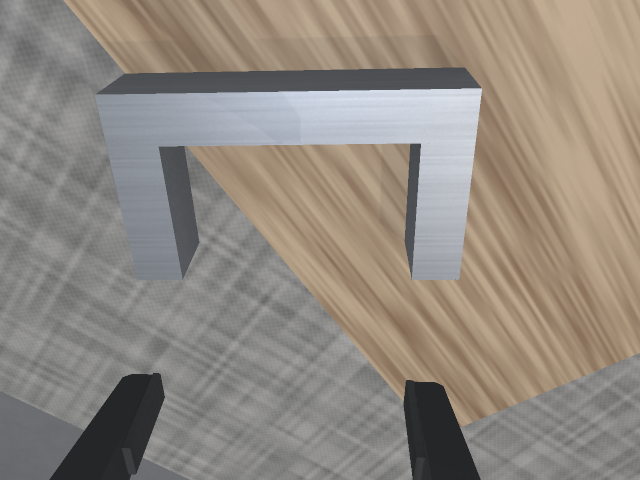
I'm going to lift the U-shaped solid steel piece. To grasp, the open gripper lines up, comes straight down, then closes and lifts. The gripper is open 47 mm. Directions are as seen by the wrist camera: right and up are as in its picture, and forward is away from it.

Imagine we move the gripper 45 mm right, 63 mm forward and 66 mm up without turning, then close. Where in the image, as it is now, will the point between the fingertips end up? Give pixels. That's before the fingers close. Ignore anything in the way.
(442, 118)

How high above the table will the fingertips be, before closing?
8 mm

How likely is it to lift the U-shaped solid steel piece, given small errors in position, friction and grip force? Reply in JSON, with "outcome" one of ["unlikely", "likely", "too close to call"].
{"outcome": "unlikely"}

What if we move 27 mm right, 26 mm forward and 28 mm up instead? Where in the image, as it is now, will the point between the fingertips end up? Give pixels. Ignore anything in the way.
(403, 245)

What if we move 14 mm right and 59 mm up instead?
(355, 83)

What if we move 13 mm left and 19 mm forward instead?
(231, 365)
